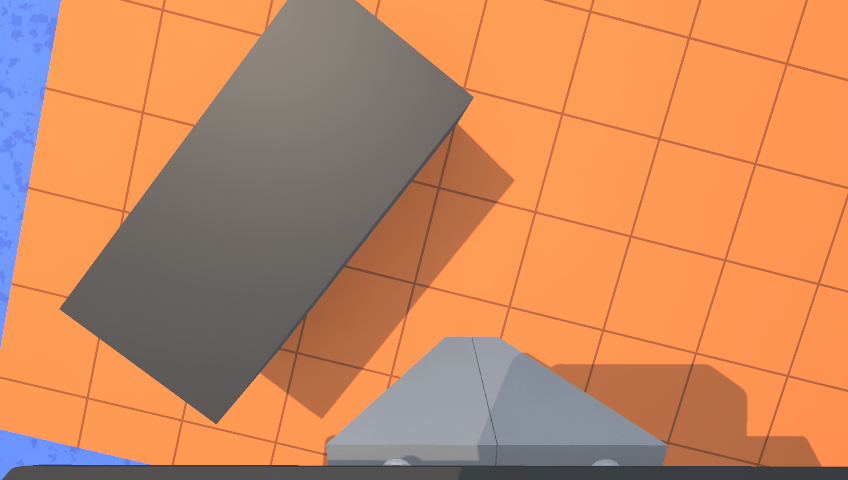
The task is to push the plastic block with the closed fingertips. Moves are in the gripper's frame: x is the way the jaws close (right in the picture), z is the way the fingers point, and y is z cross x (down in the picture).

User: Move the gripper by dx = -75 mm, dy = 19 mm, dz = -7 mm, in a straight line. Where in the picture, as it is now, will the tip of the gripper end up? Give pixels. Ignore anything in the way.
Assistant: (187, 419)

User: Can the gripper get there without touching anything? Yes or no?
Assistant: No
